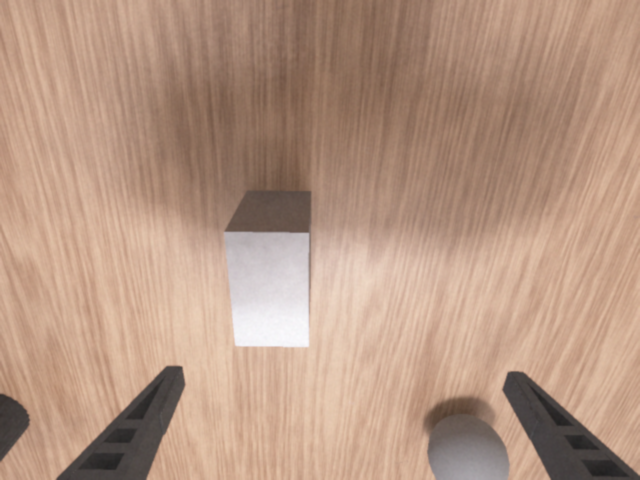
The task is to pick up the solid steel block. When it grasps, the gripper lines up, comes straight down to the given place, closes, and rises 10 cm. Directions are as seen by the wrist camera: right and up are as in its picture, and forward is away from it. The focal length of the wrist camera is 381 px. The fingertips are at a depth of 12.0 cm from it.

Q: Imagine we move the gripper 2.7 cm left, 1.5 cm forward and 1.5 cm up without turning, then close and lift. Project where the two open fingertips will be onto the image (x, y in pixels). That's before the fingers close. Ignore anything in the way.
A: (123, 318) and (408, 323)

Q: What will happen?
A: The fingers miss it, and close on air.

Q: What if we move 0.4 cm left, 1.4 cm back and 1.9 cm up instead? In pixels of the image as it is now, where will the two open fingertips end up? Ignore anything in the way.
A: (150, 325) and (513, 331)

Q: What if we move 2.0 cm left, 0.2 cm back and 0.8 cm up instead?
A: (117, 350) and (443, 356)

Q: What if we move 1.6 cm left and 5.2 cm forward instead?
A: (188, 334) and (412, 338)
